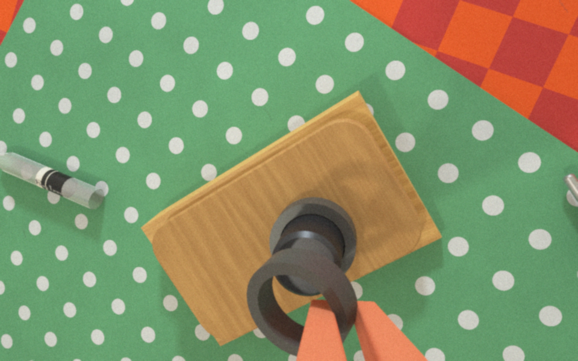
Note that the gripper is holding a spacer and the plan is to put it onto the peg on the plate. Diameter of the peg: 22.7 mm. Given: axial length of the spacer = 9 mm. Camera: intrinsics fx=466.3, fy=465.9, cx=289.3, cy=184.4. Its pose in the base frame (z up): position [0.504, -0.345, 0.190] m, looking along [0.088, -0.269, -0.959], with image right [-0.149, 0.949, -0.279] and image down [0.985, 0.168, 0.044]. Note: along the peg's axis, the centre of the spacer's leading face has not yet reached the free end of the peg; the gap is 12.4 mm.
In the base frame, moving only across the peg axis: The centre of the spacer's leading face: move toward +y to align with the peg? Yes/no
No
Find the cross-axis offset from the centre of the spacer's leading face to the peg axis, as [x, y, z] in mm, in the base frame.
[-3.3, -3.0, 1.0]
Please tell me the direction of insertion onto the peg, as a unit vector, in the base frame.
[-0.17, -0.13, -0.98]
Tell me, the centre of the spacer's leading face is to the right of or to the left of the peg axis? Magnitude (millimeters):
4 mm right
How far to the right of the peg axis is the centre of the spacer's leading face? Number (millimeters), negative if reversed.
4
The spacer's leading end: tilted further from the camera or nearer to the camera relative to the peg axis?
Nearer
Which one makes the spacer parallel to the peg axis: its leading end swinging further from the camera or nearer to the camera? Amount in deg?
13° further
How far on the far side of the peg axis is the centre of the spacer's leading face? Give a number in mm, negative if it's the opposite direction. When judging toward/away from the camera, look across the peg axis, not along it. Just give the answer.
3
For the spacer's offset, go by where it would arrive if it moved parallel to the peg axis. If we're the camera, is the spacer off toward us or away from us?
away from us
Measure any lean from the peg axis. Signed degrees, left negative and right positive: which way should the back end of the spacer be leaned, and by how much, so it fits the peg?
+14°
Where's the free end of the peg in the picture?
[304, 266]
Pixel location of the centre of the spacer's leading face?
[307, 295]
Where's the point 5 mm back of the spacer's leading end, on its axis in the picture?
[300, 304]
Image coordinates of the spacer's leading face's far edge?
[298, 333]
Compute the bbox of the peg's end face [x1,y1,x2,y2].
[275, 237, 334, 294]
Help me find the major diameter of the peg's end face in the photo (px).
61
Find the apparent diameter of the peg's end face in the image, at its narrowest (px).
55
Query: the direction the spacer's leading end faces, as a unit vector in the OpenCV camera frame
[0.45, -0.35, 0.82]
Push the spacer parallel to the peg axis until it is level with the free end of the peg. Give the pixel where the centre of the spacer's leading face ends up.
[312, 277]
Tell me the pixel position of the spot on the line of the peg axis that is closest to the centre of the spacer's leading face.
[298, 282]
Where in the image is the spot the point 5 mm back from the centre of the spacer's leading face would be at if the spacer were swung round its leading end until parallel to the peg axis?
[305, 303]
